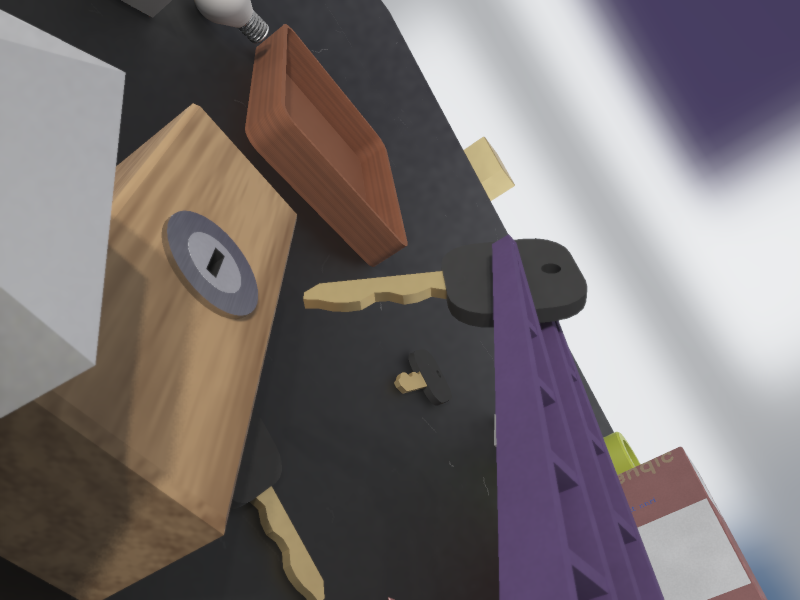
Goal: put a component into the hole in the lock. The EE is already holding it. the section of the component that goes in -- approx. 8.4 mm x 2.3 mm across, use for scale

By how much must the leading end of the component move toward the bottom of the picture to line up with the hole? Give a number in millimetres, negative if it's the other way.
-16.4
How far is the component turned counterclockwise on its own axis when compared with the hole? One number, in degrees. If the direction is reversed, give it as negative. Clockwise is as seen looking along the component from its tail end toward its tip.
0
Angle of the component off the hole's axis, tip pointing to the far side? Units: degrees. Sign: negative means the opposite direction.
-13
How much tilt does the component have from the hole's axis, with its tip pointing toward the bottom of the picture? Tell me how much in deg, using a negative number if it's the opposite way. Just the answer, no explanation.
-28
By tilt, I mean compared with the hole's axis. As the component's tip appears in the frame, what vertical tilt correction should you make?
Tip tilted down
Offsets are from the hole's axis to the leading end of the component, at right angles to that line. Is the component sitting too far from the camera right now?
Yes
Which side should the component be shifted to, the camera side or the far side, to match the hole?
The camera side, 3.1 mm.
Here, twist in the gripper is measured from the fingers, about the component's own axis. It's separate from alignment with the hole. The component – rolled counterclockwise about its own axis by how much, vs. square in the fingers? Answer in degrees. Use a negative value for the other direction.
-6
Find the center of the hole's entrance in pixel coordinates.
[215, 262]
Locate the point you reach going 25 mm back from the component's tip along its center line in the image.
[425, 288]
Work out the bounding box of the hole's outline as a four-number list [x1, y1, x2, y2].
[205, 247, 224, 278]
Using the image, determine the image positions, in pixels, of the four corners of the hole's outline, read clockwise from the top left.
[215, 247], [224, 256], [215, 278], [205, 268]
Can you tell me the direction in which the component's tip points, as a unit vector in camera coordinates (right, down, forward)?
[-0.99, 0.10, 0.01]
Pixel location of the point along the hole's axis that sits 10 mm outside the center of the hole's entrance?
[252, 236]
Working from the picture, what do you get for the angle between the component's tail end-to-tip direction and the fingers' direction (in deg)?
93
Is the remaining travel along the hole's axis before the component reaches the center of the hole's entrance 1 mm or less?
No
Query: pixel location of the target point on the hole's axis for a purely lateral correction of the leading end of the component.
[251, 236]
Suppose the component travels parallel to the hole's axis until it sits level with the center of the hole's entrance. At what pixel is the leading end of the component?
[268, 323]
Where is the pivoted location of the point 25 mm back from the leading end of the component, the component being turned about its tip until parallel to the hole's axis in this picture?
[403, 236]
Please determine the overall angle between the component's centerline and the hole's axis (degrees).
30
